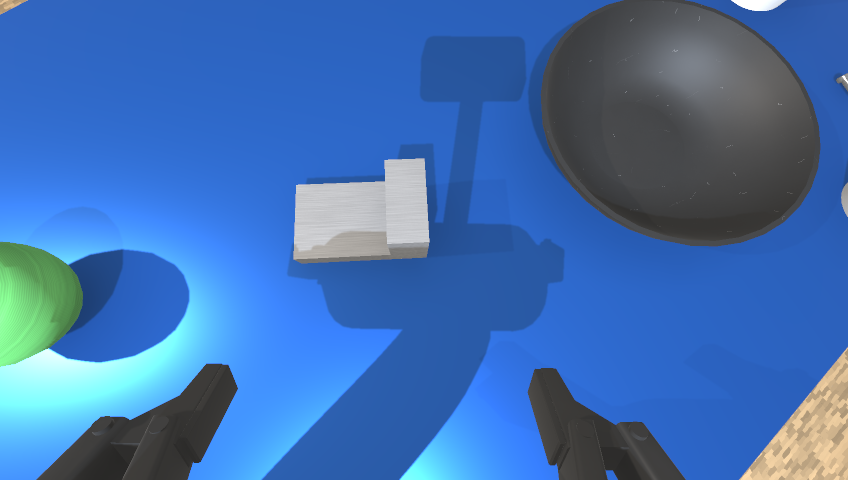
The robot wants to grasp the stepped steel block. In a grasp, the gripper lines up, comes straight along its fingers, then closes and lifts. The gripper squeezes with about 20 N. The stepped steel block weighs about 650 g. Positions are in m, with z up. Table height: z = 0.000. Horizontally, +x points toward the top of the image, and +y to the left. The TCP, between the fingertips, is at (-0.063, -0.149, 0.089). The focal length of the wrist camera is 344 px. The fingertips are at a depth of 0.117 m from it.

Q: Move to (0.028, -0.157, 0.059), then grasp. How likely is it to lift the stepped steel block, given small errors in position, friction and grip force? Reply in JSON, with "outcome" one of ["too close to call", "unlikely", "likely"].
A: {"outcome": "unlikely"}

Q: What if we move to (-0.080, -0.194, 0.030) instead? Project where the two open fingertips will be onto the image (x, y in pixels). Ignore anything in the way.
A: (381, 395) and (582, 398)

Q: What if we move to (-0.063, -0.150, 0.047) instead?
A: (282, 362) and (501, 365)

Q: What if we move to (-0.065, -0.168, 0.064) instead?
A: (311, 372) and (555, 375)

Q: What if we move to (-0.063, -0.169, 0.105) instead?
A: (275, 384) and (614, 388)
